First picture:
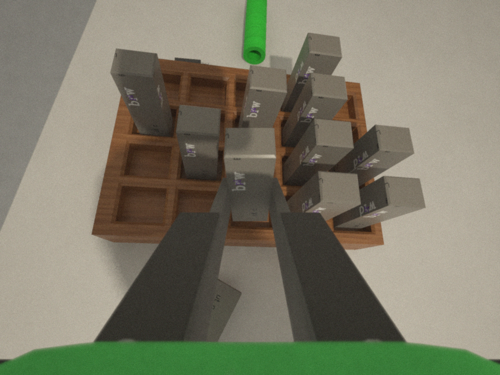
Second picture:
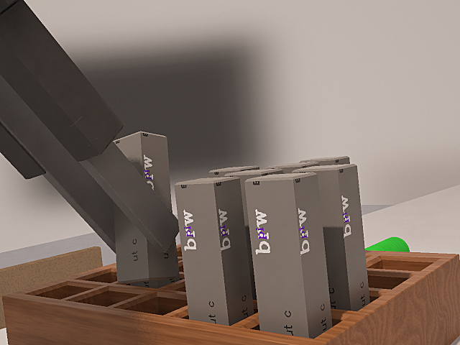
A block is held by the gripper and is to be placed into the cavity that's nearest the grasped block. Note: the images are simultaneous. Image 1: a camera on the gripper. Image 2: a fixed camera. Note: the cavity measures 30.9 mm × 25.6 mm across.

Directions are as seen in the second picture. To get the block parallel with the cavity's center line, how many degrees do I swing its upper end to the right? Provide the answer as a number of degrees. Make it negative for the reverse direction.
-3
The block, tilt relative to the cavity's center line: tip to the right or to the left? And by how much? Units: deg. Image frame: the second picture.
3° left
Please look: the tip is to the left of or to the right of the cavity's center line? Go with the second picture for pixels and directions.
Left
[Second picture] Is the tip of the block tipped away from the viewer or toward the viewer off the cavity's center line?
Toward
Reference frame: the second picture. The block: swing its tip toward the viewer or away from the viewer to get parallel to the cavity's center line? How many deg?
14° away
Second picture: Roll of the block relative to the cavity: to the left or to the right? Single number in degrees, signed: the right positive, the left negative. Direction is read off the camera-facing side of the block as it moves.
0
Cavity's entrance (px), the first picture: (252, 209)
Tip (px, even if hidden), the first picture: (250, 209)
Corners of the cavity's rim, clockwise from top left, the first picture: (232, 191), (272, 193), (273, 227), (230, 225)
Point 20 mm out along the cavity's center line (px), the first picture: (257, 201)
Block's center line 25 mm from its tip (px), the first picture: (250, 191)
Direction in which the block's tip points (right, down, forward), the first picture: [0.00, 0.51, 0.86]
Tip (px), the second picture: (146, 280)
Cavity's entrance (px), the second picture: (159, 302)
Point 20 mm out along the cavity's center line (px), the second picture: (154, 261)
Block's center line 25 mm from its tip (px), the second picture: (143, 229)
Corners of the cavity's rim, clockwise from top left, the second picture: (118, 306), (156, 292), (200, 298), (162, 313)
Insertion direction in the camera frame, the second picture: [0.11, 0.99, 0.06]
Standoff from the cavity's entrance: 11.2 mm
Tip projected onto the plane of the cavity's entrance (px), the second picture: (149, 303)
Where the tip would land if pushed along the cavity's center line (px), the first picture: (247, 213)
